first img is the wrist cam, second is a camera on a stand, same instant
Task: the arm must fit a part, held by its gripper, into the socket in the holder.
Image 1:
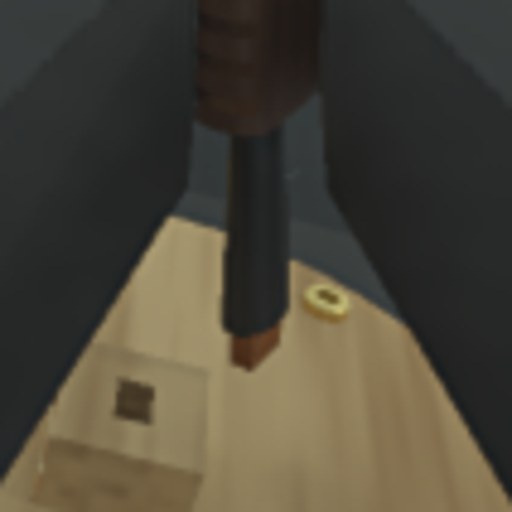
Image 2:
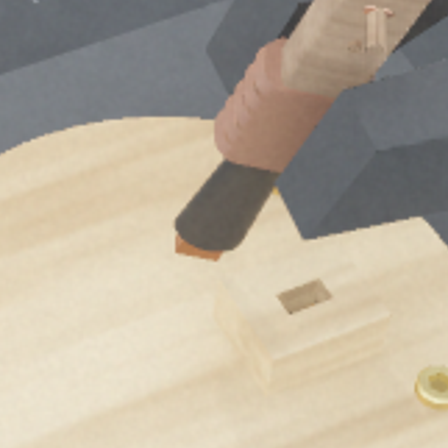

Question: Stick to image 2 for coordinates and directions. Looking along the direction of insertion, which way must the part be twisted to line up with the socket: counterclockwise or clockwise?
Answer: counterclockwise
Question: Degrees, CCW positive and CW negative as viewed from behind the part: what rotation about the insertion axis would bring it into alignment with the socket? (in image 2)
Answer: 30°
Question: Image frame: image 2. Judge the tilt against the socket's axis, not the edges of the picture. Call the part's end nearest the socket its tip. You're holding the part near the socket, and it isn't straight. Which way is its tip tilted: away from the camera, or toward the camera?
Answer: away
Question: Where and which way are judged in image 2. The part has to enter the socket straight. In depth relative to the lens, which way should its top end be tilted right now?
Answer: Away from the lens
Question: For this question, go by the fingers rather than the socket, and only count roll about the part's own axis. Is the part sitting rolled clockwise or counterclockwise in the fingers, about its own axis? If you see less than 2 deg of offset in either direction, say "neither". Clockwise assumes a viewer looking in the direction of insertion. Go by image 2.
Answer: Clockwise
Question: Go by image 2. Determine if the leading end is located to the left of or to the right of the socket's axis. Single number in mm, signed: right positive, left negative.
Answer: -14
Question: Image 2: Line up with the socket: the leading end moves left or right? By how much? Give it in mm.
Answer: Right, 14 mm
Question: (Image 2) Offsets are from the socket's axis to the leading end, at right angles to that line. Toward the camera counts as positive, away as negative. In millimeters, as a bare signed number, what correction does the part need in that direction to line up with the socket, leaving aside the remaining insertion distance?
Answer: 3
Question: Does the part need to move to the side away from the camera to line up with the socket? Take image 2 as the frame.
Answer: No
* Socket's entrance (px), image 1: (134, 401)
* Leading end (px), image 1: (254, 354)
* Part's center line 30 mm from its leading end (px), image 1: (259, 79)
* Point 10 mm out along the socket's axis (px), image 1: (163, 312)
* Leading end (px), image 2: (196, 248)
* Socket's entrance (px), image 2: (304, 296)
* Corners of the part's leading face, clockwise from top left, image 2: (175, 234), (218, 243), (216, 262), (174, 253)
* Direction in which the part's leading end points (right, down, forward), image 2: [-0.20, 0.41, 0.89]
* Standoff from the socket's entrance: 2 mm
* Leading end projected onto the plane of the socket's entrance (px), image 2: (194, 259)
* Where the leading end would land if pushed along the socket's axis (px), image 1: (248, 372)
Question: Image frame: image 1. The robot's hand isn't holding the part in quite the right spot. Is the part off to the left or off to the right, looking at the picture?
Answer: It's off to the right.
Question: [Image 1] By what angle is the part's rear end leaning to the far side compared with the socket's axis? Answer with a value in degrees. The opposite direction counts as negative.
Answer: -8
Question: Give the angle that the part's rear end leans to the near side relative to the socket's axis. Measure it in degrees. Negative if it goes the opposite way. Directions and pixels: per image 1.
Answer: 8
